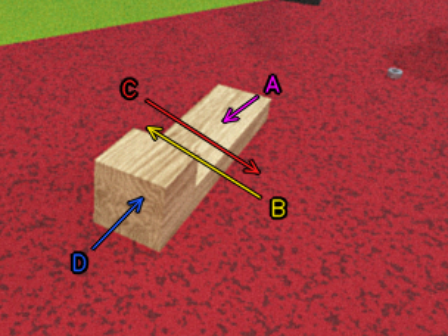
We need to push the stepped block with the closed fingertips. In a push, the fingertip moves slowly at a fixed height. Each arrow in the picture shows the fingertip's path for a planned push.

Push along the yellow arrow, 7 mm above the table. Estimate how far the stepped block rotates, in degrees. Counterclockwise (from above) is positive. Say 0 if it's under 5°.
32

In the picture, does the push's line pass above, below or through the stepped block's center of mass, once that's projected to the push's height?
Above it

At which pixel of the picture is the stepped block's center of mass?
(184, 156)

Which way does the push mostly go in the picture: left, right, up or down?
left

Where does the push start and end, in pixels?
From (260, 197) to (148, 127)
